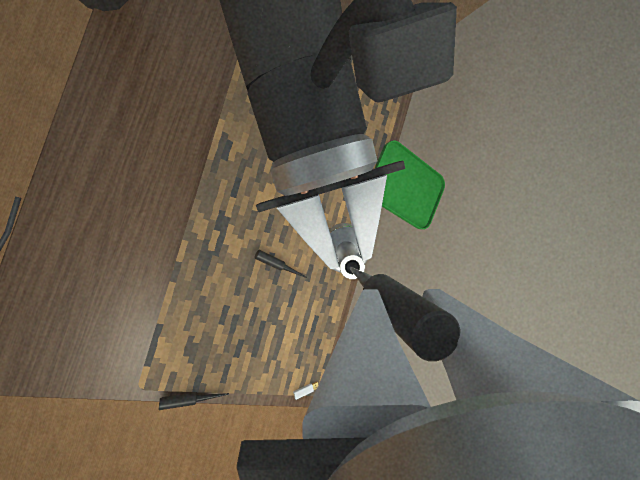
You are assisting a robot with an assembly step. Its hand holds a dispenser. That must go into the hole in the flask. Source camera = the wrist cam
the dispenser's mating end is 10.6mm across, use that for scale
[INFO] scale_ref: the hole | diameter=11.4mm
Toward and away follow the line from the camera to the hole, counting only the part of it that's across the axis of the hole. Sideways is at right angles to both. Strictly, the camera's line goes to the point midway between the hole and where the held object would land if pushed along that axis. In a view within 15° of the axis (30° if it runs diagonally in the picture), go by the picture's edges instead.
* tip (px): (351, 268)
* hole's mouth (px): (352, 267)
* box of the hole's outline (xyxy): [344, 259, 360, 274]
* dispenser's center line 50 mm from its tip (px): (377, 289)
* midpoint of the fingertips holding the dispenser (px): (399, 299)
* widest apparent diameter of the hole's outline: 16 px
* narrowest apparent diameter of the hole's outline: 15 px
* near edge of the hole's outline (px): (349, 260)
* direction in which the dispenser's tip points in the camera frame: [-0.16, -0.12, 0.98]
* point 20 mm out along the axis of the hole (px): (355, 275)
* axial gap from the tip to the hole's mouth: 12.7 mm
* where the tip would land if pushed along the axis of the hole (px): (349, 263)

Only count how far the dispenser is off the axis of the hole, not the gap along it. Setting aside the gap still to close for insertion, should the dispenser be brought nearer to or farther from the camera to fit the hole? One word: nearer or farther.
farther

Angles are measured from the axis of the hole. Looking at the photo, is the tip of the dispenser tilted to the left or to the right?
To the left.

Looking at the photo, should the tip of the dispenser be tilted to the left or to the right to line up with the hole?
To the right.

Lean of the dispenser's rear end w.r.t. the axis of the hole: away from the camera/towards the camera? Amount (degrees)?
0 degrees
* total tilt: 11 degrees
